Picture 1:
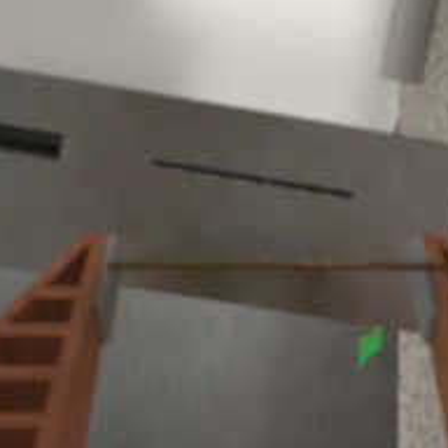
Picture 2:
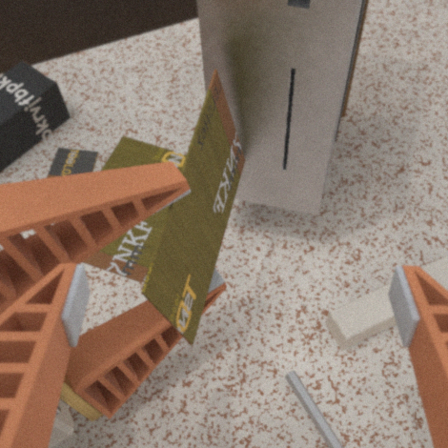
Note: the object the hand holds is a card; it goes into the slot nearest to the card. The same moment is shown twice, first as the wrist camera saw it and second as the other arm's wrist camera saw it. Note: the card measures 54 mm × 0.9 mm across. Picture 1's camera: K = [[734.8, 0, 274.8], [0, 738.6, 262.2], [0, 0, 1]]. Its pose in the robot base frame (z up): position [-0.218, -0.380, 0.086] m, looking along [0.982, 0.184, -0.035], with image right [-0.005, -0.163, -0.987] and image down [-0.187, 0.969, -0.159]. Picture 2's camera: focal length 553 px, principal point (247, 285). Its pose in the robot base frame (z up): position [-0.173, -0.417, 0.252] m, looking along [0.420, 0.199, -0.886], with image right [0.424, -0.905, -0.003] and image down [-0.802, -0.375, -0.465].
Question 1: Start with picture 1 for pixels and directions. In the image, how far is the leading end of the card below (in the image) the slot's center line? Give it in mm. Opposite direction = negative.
21.6
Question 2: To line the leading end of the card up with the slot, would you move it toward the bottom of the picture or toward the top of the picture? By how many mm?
21.6 mm up
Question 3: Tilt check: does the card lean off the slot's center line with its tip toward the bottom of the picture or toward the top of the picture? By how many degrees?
1 deg up
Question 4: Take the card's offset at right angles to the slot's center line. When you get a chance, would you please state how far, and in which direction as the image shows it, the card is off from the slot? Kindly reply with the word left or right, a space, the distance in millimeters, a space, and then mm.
left 4.5 mm
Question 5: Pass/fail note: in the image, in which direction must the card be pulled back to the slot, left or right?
Right
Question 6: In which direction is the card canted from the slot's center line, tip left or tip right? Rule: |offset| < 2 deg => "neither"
left
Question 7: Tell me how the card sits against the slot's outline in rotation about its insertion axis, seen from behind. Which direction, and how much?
Counterclockwise, 9 degrees
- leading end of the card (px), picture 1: (236, 261)
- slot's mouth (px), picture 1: (254, 179)
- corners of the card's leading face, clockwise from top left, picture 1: (136, 259), (333, 260), (333, 263), (136, 262)
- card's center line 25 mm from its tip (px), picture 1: (248, 262)
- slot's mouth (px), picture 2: (288, 125)
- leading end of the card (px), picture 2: (231, 119)
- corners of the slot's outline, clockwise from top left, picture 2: (290, 70), (294, 71), (286, 169), (282, 168)
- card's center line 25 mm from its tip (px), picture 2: (215, 172)
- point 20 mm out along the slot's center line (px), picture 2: (277, 163)
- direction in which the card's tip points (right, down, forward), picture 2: [0.24, -0.91, 0.34]
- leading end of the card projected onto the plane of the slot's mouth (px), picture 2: (233, 113)
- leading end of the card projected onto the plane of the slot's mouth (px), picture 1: (237, 261)
